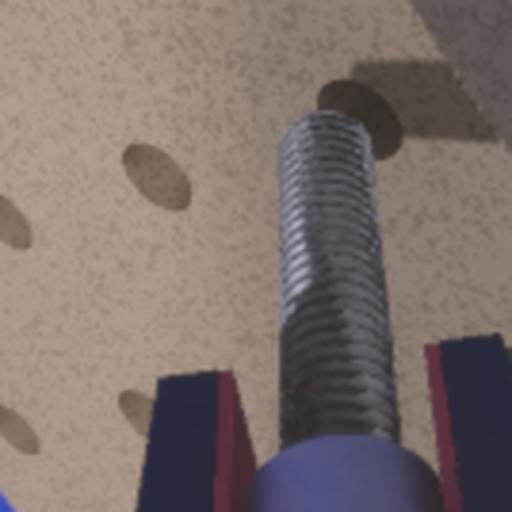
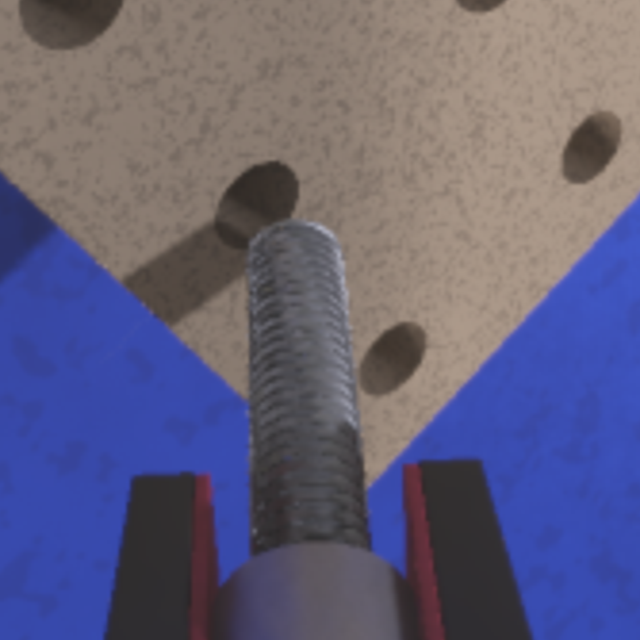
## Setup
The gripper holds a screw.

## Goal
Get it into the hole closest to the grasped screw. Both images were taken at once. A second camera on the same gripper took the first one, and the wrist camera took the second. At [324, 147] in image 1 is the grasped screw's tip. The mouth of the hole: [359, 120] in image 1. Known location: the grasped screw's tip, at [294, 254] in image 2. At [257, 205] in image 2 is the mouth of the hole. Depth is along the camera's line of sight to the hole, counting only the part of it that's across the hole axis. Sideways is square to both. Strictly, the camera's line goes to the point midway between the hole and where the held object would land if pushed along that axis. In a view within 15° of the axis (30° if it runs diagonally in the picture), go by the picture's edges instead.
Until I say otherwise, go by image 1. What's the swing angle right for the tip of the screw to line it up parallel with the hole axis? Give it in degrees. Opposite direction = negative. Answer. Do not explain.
25.6

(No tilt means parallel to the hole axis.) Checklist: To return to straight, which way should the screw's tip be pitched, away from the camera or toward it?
The tip should be pitched 19.6° toward the camera.

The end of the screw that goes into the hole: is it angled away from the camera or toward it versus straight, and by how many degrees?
Away from the camera, 19.6°

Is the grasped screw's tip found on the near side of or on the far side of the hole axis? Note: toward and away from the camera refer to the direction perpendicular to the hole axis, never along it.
Near side

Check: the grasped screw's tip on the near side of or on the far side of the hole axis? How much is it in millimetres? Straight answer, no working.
Near side, 1.8 mm
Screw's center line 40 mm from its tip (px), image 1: [339, 416]
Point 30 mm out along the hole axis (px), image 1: [232, 282]
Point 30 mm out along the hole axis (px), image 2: [403, 345]
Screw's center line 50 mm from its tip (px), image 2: [314, 616]
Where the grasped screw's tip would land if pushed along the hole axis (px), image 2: [258, 219]
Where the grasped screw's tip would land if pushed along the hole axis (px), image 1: [356, 106]

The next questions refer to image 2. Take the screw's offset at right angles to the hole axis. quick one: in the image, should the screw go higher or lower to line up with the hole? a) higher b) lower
a

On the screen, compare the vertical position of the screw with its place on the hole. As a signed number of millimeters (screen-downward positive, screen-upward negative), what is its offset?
+1.2 mm

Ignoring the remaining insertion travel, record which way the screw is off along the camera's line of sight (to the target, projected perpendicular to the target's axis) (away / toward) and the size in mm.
Away, 1.8 mm

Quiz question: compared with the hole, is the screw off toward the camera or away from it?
Away from it
